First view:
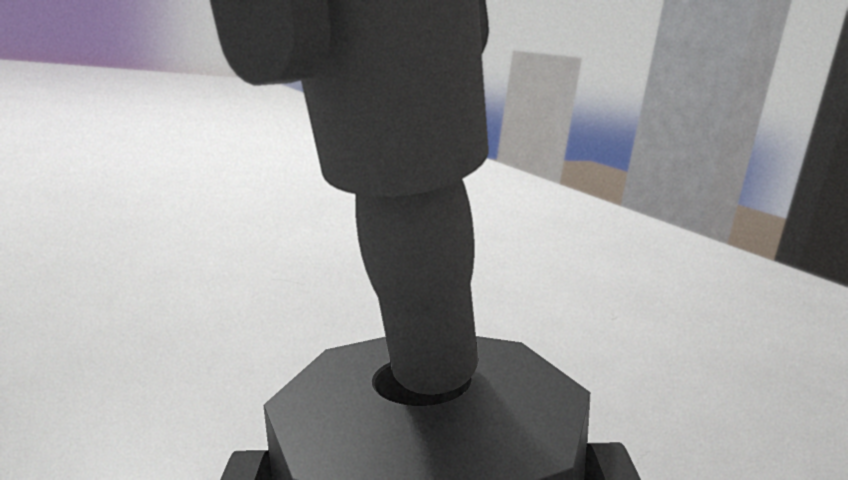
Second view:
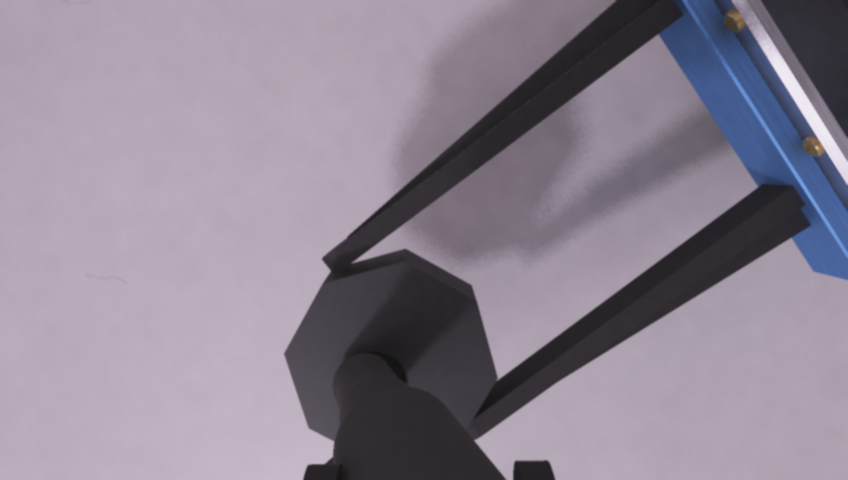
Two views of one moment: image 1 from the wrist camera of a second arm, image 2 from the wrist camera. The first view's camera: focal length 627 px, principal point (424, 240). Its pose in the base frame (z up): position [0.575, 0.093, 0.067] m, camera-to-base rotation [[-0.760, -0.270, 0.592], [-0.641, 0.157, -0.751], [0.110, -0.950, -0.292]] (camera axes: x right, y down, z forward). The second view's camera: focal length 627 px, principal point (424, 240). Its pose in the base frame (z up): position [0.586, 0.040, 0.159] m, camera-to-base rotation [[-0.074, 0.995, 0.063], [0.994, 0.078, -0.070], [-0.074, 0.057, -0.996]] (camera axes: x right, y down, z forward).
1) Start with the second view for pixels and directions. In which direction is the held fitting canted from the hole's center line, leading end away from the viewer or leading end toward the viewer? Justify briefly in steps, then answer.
Leading end at (363, 382)
30 mm back along its center line: (389, 434)
If it were straight, that would be at (347, 446)
The difference has a component of 18.1 px toward the viewer
At about 5.14 px/mm, that's 18.1 / 5.14 = 3.5 mm
Its rear end leans asin(3.5 / 30) = 7° that way, so its leading end points away from the viewer
So: away
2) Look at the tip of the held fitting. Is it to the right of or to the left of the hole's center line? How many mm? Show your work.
Leading end at (363, 382), hole at (374, 383)
Gap along the axis ≈ 1.9 mm
Pushed straight in, it lands at (363, 379)
Its miss has a component of 10.9 px to the left
Scale that way ≈ 4.32 px/mm
Offset = 10.9 / 4.32 = 2.5 mm
So: 2.5 mm left
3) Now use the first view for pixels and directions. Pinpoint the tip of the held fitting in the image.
(435, 364)
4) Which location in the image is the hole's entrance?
(421, 378)
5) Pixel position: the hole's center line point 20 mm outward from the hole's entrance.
(418, 260)
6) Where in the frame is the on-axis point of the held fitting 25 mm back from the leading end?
(415, 231)
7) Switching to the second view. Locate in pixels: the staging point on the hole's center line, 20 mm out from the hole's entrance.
(366, 422)
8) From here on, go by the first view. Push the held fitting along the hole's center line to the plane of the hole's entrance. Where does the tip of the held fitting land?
(435, 374)
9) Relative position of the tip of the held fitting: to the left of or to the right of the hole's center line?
right
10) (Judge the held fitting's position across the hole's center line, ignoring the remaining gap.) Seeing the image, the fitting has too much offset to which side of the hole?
The right
